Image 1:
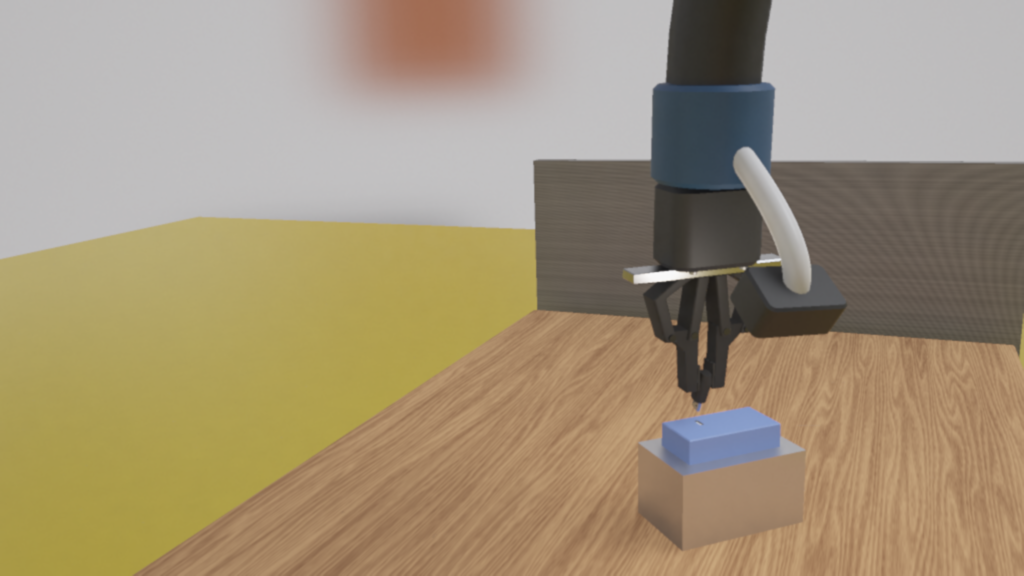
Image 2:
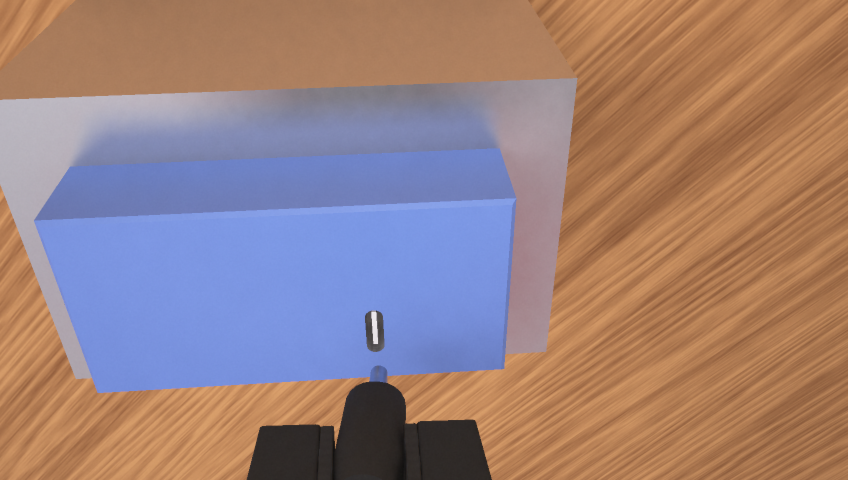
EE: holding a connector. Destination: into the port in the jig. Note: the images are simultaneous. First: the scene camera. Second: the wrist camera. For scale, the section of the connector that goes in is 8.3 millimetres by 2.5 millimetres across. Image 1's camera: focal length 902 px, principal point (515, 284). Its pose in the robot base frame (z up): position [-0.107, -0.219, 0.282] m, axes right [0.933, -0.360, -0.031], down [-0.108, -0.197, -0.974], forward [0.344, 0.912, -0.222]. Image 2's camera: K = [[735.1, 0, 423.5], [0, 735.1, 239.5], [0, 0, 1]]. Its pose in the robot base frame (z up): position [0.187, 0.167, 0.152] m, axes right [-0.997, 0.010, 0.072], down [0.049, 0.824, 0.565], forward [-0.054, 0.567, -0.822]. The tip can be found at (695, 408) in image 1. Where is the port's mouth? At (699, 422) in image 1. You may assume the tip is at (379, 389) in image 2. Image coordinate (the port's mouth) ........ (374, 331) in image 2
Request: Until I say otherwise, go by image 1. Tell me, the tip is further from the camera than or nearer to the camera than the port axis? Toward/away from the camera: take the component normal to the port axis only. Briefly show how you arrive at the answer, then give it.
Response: Image 1: tip at (695, 408), port at (699, 422)
Image 2: tip at (379, 389), port at (374, 331)
Let g be the gap along the axis, d the offset away from image 1's camera, and s the offset to the right in image 1
s ≈ -2.4 mm
In image 1 it looks 9.1 mm out along the axis: 0.93 g + 0.37 d = 9.1
In image 2 it looks 0.4 mm across the axis (right is positive): -0.51 d - 0.86 s = 0.4
Solving: g = 8.5 mm, d = 3.3 mm
=> further

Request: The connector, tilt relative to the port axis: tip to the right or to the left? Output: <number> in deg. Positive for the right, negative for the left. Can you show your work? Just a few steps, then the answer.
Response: Tip at (695, 408)
20 mm back along its center line: (703, 382)
If it were straight, that would be at (695, 378)
The difference has a component of 7.3 px to the right
At about 1.62 px/mm, that's 7.3 / 1.62 = 4.5 mm
Its tail end leans asin(4.5 / 20) = 13° that way, so its tip points to the left
=> -13

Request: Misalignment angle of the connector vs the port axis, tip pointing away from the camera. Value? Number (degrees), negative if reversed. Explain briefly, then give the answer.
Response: Tip at (695, 408)
20 mm back along its center line: (703, 382)
If it were straight, that would be at (695, 378)
The difference has a component of 2.2 px nearer to the camera
At about 0.52 px/mm, that's 2.2 / 0.52 = 4.2 mm
Its tail end leans asin(4.2 / 20) = 12° that way, so its tip points further from the camera
=> +12
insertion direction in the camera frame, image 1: [0.03, 0.97, 0.22]
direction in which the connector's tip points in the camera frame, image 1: [-0.15, 0.87, 0.46]
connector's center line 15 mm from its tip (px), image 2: (371, 446)
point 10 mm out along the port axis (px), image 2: (376, 377)
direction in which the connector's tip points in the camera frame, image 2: [0.01, -0.29, 0.96]
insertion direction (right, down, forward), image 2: [-0.07, -0.57, 0.82]
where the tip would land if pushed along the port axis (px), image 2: (377, 350)
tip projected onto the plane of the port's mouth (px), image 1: (695, 420)

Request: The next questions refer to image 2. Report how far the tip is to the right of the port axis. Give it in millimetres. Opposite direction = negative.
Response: +0.4

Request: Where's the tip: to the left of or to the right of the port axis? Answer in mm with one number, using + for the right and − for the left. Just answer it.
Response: +0.4
